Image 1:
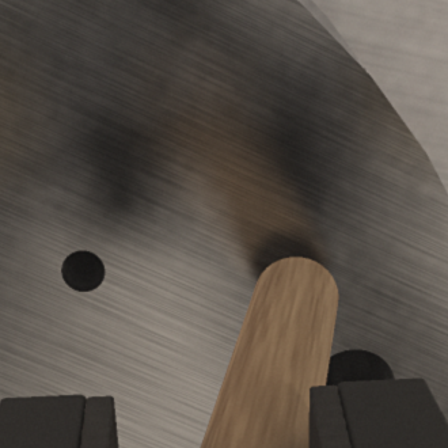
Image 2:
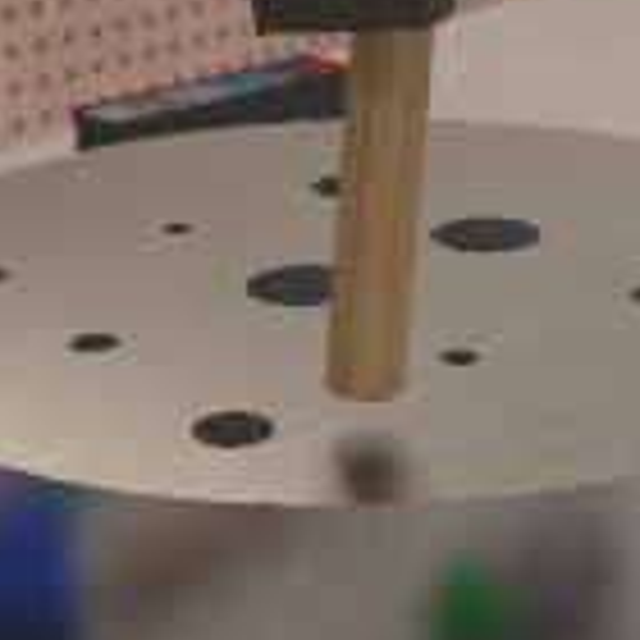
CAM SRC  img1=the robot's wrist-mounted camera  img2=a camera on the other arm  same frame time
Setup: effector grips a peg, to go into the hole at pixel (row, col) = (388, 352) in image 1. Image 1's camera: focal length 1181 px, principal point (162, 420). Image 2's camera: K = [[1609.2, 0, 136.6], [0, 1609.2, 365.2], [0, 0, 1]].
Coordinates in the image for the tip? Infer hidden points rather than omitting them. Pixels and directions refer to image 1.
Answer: (296, 294)

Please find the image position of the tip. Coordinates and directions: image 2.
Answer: (363, 392)

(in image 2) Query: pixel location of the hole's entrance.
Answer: (233, 429)

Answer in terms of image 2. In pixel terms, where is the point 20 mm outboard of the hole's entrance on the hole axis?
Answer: (226, 281)

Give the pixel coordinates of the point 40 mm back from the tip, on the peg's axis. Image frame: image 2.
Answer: (389, 67)

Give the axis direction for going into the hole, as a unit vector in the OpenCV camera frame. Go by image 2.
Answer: [0.07, 0.92, 0.39]

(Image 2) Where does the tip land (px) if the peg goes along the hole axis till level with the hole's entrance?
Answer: (364, 426)

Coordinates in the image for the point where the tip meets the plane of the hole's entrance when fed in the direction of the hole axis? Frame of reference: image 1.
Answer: (293, 280)

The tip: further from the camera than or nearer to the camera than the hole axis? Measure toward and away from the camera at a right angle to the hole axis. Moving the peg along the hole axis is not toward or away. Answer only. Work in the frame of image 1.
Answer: nearer

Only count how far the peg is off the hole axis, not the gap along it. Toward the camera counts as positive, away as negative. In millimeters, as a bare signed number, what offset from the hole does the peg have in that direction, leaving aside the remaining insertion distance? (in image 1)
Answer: 16

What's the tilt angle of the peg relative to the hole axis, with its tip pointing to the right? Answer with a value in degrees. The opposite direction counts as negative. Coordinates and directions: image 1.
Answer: 9

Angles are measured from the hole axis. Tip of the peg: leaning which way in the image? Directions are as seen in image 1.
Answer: Right

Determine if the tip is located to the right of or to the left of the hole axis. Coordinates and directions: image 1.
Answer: left

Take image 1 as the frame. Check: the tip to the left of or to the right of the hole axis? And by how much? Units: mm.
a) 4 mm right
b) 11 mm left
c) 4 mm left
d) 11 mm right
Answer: c

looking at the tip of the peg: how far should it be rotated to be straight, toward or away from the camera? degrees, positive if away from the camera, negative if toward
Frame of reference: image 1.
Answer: -3°

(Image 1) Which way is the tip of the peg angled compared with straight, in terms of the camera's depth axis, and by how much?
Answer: Away from the camera, 3°
